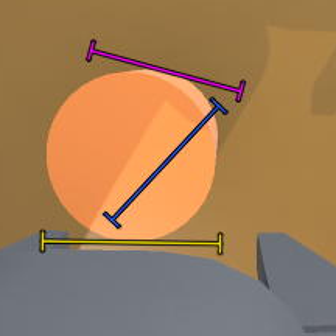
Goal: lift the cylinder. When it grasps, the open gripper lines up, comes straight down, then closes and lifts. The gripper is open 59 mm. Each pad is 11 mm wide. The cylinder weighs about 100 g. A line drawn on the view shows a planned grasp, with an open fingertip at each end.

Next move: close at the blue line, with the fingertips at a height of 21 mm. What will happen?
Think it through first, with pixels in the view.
Open fingertips: [111, 220] and [218, 106]
Way in: clear.
The fingers overlap it by 27 mm from their tips.
Width at the pads: 53 mm
Once gripped, the pads press on it about 10° from head-on.
Weight: about 100 g
Center of mass: [140, 146], 10 mm horizontally from the middle of where it's gripped
The pads can hold that.
Answer: It's held firmly, and lifts cleanly.
